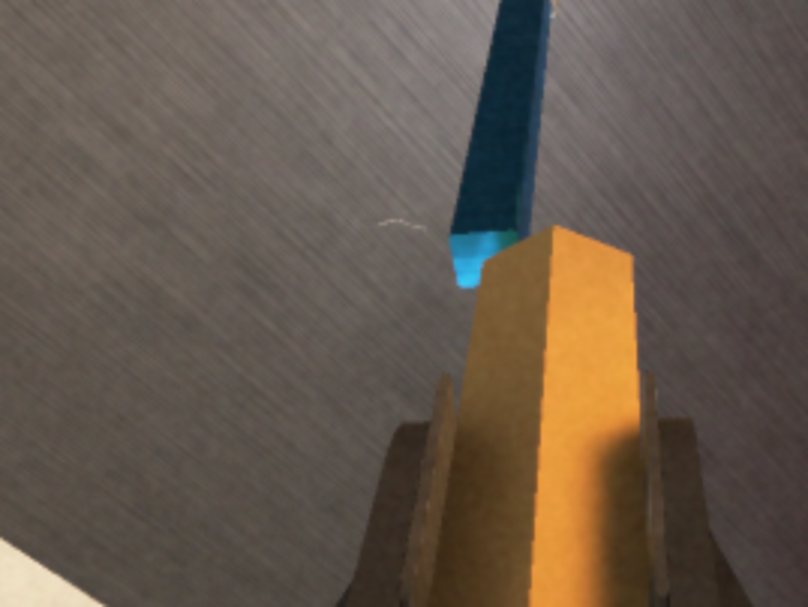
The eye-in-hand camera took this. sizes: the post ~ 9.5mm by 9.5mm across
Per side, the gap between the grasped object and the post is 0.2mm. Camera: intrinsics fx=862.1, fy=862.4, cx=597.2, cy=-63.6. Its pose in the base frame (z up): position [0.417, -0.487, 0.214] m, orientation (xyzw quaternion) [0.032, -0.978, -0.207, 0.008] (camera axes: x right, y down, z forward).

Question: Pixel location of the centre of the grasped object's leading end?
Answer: (559, 288)
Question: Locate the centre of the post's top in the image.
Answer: (487, 259)
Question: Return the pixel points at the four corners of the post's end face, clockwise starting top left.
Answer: (447, 235), (516, 229), (526, 282), (459, 287)
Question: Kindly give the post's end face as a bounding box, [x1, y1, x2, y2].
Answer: [447, 229, 526, 287]
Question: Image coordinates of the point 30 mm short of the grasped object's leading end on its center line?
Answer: (548, 519)
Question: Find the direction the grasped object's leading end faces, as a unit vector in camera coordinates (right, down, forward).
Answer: [0.00, -0.40, 0.91]
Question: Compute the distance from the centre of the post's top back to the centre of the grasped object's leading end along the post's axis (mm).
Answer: 5.1 mm
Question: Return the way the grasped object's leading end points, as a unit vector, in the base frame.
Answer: [0.00, 0.00, -1.00]
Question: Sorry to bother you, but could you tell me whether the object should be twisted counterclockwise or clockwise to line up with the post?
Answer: Clockwise
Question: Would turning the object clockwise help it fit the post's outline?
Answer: Yes.
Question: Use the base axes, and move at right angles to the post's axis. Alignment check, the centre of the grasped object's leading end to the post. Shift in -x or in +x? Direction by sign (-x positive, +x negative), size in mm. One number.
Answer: -10.2
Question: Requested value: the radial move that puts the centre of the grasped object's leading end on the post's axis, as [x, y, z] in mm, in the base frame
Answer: [10.2, 0.6, 0.0]
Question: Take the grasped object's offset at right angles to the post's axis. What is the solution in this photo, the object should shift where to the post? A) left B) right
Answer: A
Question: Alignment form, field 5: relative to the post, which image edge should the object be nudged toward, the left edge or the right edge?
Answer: Left edge
